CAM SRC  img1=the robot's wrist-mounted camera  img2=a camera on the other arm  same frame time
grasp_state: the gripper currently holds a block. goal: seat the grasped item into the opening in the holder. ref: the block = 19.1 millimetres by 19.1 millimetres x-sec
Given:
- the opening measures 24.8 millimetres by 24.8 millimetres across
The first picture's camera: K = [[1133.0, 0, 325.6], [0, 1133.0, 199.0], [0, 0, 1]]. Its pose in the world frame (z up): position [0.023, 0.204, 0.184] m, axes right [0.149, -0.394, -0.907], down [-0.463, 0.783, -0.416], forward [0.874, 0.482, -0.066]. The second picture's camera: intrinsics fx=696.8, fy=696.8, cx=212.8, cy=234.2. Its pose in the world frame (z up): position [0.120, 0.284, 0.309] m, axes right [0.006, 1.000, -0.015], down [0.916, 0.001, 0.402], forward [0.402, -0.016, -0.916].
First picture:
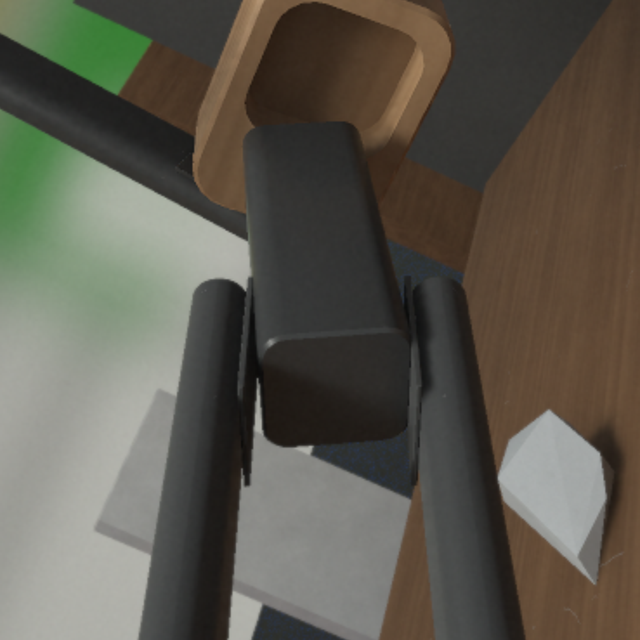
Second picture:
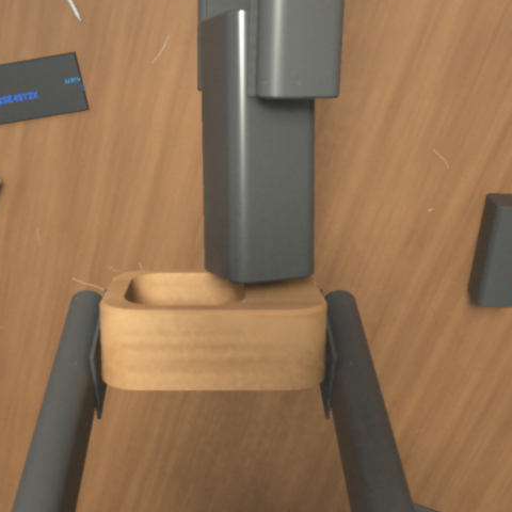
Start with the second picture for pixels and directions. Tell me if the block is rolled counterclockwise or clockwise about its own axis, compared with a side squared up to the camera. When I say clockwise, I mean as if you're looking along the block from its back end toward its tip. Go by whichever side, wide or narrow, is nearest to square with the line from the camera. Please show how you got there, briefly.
Across its tip, its midline runs from (218, 276) to (295, 268)
Square to the camera, that would run from (215, 272) to (301, 272)
So it's rolled about 26° counterclockwise
Answer: Counterclockwise
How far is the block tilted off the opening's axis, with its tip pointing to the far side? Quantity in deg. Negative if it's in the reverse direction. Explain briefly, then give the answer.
If it were straight, the block would be seen about 76° from end-on
It's seen about 78° from end-on
Its back end leans 78 - 76 = 2° to the far side, so its tip points to the near side
Answer: -2
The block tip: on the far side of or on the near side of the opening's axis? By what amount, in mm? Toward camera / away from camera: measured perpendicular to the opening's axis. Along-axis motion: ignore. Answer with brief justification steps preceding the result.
The second picture: tip at (257, 272), opening at (186, 287)
The first picture: tip at (302, 172), opening at (333, 85)
Let g be the gap along the axis, d the offset away from the second picture's camera, and s the offset to the right in the second picture
s ≈ 15.2 mm
In the second picture it looks 3.0 mm out along the axis: 0.96 g + 0.27 d - 0.01 s = 3.0
In the first picture it looks -6.8 mm across the axis (right is positive): 0.87 d - 0.49 s = -6.8
Solving: g = 3.1 mm, d = 0.7 mm
Answer: Far side, 0.7 mm
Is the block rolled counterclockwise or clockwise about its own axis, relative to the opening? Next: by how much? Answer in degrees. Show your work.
Across its tip, its midline runs from (218, 276) to (295, 268)
Matched to the opening, that would run from (215, 273) to (300, 272)
So it's rolled about 23° counterclockwise
Answer: Counterclockwise, 23°
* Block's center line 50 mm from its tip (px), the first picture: (335, 380)
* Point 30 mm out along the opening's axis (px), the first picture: (345, 185)
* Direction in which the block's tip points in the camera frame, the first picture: [-0.10, -0.55, 0.83]
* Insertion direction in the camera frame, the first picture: [-0.05, -0.54, 0.84]
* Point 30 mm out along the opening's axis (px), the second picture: (184, 145)
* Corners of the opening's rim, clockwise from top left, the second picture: (134, 273), (242, 273), (247, 304), (119, 304)
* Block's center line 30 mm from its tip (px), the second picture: (257, 129)
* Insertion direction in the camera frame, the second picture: [0.00, 0.98, 0.19]
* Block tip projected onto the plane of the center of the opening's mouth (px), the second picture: (257, 287)
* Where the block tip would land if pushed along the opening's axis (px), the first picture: (301, 162)
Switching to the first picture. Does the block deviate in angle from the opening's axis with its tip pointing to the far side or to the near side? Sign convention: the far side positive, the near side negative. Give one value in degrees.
-1
